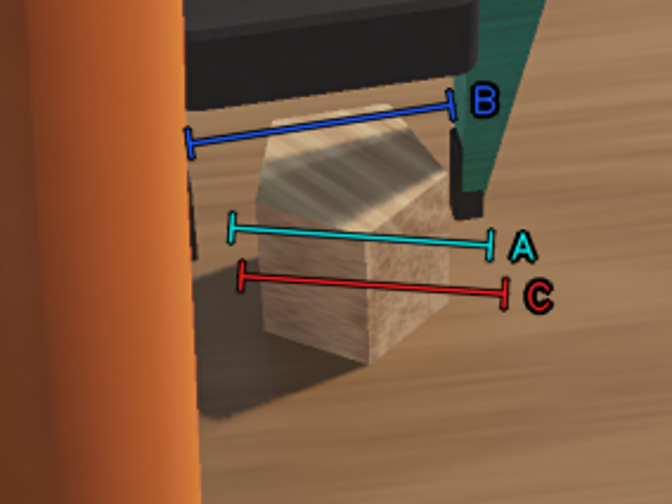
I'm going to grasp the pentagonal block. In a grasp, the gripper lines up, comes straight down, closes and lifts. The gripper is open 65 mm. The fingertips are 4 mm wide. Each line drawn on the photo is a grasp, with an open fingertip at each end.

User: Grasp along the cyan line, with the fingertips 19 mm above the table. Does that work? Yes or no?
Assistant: Yes
